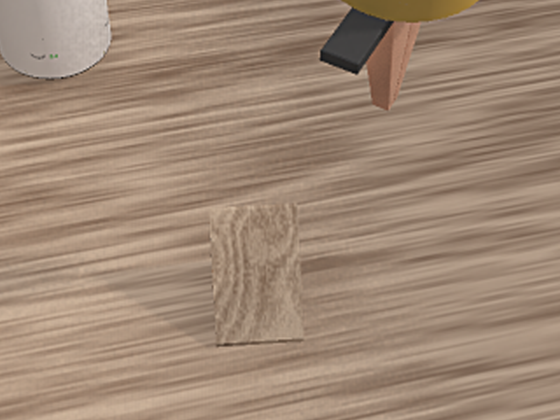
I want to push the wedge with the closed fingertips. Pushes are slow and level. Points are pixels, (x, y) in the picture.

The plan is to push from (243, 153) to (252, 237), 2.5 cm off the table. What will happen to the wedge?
It slides along with almost no turn.
